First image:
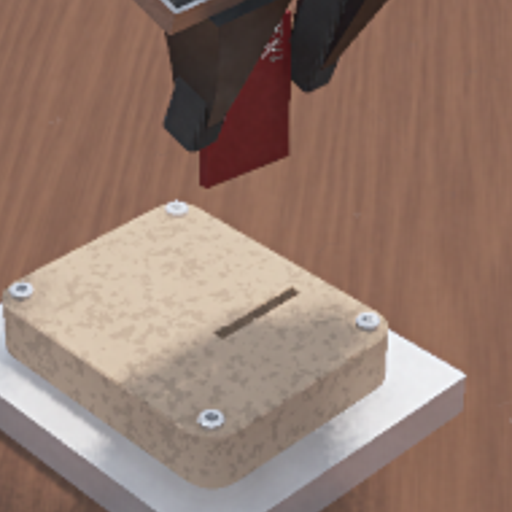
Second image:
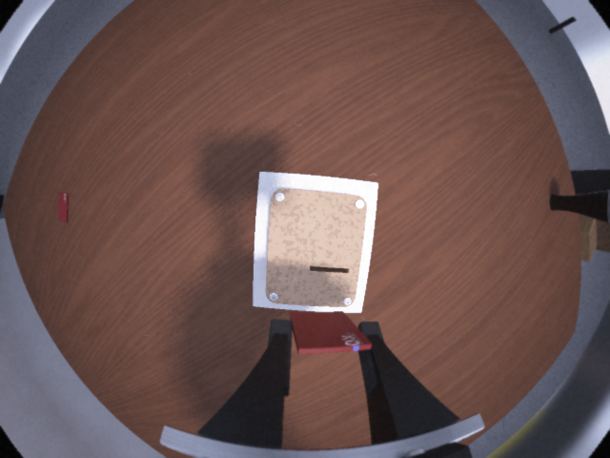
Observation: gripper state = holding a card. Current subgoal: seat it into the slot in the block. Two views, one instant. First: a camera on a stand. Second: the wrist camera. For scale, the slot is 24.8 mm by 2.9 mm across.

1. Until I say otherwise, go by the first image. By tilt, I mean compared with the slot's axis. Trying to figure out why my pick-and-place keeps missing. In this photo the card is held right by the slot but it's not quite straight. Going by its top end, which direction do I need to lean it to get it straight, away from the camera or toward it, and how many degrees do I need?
Toward the camera, 9°
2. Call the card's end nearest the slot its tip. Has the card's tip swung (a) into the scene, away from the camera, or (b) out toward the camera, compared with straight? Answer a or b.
b
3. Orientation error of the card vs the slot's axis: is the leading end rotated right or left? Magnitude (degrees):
0°
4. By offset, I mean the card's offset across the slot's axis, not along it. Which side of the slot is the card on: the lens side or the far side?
the lens side
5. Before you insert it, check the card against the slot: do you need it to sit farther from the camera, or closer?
Farther
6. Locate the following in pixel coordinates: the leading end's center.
[245, 171]
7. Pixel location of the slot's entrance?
[257, 311]
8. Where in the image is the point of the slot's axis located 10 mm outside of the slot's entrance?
[258, 275]
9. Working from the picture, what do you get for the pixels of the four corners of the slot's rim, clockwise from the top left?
[213, 332], [291, 286], [300, 291], [222, 338]
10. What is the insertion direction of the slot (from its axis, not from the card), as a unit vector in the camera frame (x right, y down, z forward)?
[0.00, 0.82, 0.57]
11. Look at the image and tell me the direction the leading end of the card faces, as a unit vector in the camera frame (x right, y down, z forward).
[0.00, 0.90, 0.43]
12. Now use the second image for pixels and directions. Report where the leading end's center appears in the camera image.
[316, 313]
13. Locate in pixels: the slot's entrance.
[329, 269]
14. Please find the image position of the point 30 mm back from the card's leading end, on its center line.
[335, 346]
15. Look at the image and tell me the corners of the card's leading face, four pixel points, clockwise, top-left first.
[289, 311], [342, 310], [342, 315], [289, 315]
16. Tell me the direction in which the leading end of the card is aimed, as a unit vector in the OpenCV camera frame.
[-0.15, -0.01, 0.99]
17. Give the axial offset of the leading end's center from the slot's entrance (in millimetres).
46 mm
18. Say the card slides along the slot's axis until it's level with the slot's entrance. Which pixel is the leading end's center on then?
[310, 279]
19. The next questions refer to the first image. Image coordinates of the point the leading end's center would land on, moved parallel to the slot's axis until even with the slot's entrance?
[244, 346]
